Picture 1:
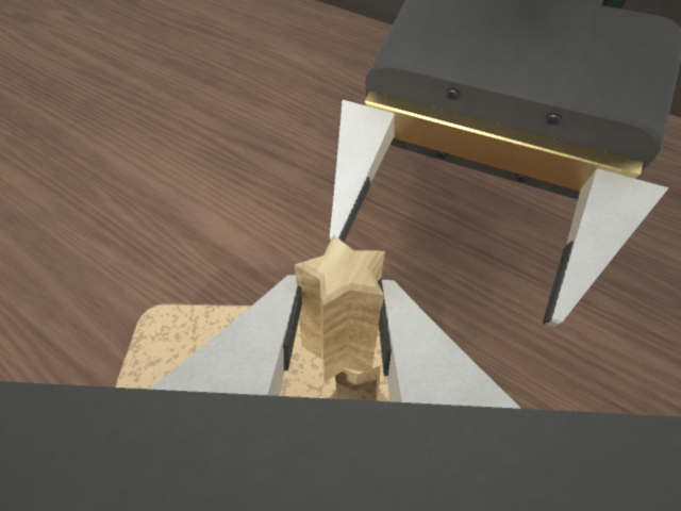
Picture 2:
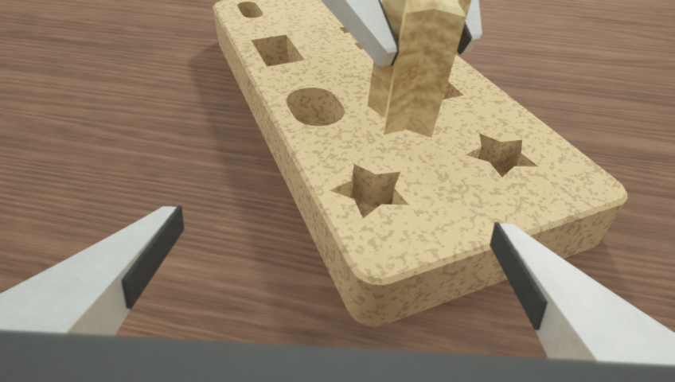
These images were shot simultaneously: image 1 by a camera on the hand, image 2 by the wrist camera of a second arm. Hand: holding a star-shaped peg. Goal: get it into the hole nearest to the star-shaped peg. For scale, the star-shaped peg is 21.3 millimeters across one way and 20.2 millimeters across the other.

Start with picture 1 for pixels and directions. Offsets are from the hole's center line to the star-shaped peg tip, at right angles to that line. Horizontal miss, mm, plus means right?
-7 mm
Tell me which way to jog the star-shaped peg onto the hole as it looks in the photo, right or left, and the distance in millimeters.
Right, 7 millimeters
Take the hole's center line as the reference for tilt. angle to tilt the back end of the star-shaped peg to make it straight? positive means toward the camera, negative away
+6°
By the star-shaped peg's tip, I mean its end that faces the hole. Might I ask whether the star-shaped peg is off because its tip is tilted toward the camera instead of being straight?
Yes
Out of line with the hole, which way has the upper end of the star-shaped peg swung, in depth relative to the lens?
Away from the lens
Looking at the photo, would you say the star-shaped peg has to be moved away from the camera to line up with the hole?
No
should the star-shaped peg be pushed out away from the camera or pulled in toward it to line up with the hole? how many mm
pulled in toward the camera, 2 mm
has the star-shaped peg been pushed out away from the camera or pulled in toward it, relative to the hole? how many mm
pushed out away from the camera, 2 mm
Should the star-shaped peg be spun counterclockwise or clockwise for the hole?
Counterclockwise
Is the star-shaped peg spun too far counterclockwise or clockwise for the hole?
Clockwise
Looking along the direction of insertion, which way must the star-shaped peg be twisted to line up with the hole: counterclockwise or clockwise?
counterclockwise
